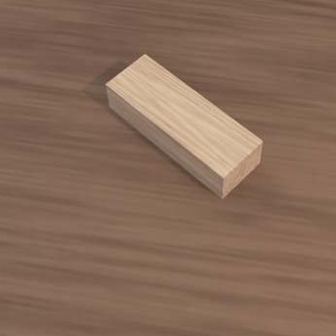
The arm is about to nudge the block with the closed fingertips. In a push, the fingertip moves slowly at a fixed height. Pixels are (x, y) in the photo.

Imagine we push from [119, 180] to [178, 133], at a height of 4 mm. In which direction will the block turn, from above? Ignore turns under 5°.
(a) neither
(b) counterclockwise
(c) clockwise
a

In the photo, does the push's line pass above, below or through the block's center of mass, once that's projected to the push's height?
Through it

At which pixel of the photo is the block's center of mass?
[181, 123]

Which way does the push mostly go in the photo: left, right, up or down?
right
